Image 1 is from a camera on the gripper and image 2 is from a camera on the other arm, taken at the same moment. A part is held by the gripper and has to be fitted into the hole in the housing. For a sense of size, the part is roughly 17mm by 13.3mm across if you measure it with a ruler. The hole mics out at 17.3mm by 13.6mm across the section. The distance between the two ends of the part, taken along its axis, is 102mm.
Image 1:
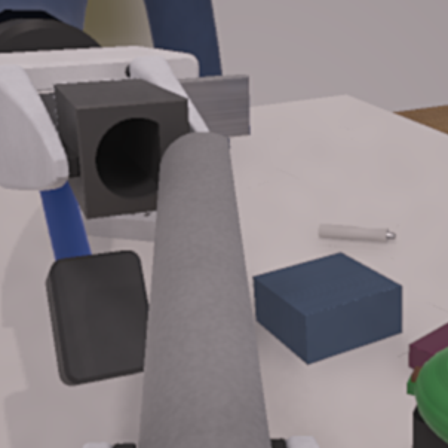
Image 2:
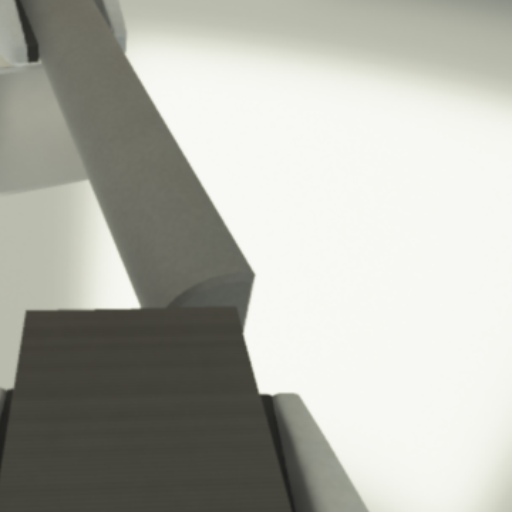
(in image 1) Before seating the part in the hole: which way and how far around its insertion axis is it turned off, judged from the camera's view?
clockwise 2°
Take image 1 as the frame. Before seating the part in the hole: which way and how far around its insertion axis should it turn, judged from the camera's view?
counterclockwise 2°
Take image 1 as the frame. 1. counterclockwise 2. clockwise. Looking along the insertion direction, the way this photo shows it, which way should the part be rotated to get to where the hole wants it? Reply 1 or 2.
1
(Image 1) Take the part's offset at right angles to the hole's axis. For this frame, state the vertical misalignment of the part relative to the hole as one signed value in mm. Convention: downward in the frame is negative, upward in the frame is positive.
-1 mm
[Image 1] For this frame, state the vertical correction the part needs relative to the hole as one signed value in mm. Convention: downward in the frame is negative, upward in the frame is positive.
+1 mm
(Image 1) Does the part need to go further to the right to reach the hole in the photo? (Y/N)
N
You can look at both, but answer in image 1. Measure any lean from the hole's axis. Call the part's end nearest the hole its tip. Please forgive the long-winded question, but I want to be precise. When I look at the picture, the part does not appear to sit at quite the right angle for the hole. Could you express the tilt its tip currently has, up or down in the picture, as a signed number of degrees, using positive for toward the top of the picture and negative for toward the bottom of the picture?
+12°
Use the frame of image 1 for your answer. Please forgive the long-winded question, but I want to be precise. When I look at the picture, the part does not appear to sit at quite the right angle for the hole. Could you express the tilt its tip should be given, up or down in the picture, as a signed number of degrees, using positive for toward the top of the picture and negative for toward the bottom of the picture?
-12°
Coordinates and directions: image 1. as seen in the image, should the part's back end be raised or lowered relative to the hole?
it should be raised.
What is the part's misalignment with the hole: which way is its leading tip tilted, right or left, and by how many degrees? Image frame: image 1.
Right, 15 degrees
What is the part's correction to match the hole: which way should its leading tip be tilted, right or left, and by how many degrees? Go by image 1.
Left, 15 degrees
